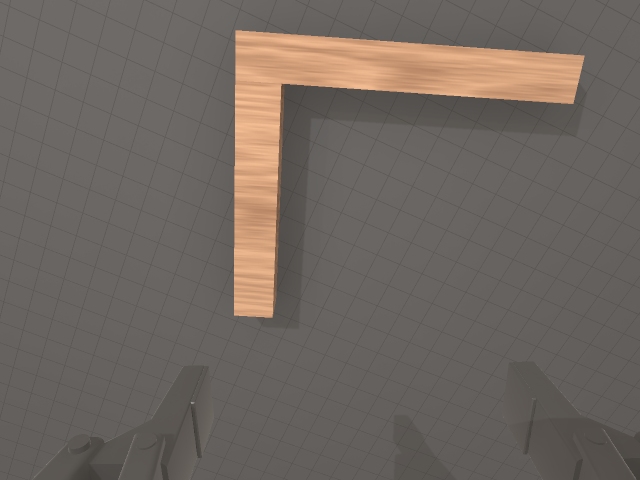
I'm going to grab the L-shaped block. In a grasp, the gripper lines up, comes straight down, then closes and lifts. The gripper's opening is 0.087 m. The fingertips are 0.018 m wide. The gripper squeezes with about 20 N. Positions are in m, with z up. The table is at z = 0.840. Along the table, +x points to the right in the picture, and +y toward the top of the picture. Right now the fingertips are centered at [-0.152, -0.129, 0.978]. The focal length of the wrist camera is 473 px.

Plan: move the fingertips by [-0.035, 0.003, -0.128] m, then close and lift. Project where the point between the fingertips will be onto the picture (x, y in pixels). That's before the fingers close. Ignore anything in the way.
[276, 237]

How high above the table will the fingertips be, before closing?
0.011 m

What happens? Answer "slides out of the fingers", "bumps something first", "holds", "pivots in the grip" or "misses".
holds

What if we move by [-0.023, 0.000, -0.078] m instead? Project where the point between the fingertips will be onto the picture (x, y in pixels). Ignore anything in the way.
[294, 280]

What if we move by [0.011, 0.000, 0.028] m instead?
[412, 463]

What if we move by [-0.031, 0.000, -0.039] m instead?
[267, 324]

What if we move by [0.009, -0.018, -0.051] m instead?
[369, 347]
